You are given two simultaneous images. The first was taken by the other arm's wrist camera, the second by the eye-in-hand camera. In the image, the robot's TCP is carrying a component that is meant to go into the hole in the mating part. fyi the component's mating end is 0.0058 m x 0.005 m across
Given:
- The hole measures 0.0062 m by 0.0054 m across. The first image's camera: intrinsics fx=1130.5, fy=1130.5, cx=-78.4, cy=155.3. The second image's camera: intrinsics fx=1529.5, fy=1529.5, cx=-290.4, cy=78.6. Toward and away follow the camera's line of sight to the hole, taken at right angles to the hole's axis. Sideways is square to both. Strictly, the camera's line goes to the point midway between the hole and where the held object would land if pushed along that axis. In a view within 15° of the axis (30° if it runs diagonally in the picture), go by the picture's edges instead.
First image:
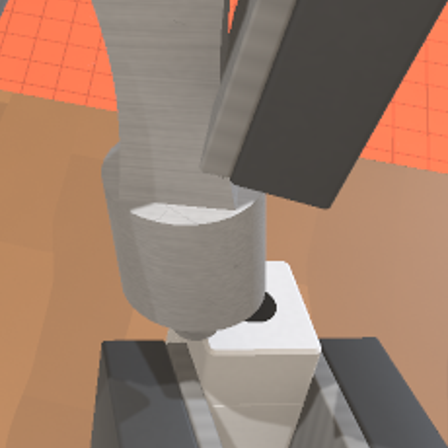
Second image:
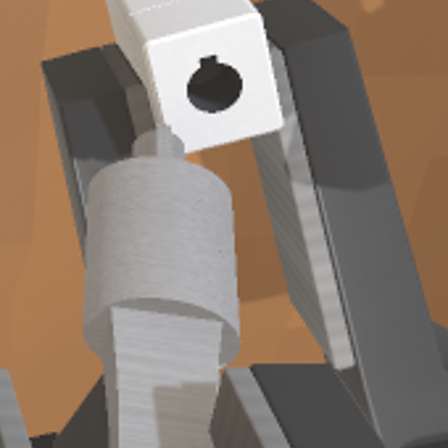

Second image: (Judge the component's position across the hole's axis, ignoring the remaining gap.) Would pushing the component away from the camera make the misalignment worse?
Yes

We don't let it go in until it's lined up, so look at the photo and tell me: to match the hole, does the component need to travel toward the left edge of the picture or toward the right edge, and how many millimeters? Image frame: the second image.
Toward the right edge, 7.4 mm

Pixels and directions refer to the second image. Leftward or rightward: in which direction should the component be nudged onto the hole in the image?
Rightward

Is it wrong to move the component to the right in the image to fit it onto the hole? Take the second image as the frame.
No

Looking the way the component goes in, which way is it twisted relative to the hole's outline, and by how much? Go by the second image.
Clockwise, 19°

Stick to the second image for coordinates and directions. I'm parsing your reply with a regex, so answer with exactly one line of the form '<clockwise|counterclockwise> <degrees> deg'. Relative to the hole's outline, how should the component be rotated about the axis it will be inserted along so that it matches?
counterclockwise 19 deg

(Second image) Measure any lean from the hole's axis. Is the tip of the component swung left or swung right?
It's swung right.

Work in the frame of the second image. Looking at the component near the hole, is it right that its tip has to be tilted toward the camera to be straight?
No
